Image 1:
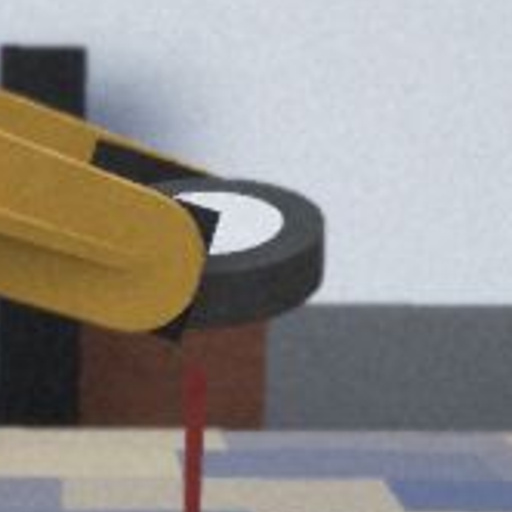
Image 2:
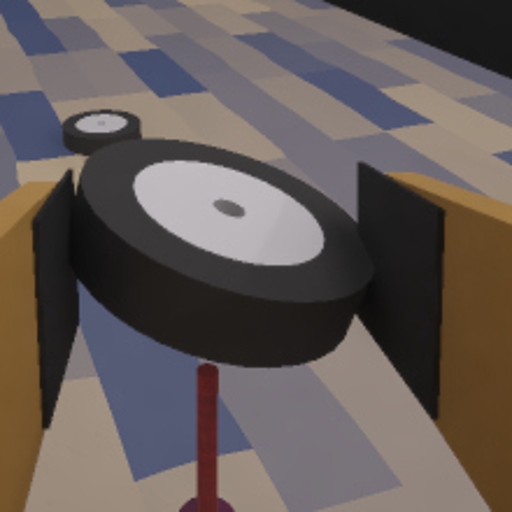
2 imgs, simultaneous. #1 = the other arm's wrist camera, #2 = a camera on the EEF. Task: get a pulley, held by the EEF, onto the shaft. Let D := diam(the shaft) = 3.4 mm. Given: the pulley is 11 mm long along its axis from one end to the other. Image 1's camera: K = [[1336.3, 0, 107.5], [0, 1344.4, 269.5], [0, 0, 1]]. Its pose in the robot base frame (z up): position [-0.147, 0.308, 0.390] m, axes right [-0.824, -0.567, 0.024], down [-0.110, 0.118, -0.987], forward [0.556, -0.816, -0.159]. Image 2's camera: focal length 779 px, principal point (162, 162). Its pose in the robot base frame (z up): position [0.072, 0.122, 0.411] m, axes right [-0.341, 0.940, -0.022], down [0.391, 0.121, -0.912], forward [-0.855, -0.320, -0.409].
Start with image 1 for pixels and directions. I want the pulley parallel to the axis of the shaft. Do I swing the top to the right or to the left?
right
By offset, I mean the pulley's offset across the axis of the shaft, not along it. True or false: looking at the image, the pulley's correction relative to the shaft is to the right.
False
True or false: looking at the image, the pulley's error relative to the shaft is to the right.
True
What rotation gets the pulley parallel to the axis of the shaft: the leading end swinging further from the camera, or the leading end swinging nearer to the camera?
nearer
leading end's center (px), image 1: (206, 275)
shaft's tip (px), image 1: (196, 366)
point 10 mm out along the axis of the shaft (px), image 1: (198, 314)
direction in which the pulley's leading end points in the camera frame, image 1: [0.06, 0.90, 0.43]
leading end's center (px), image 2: (207, 271)
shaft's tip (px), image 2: (207, 370)
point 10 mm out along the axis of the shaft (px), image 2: (207, 317)
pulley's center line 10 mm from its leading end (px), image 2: (227, 214)
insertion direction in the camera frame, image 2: [0.02, 0.91, 0.41]
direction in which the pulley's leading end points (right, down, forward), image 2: [-0.27, 0.88, 0.40]
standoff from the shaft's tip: 17 mm
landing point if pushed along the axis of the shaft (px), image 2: (207, 365)
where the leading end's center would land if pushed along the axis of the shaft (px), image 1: (203, 367)
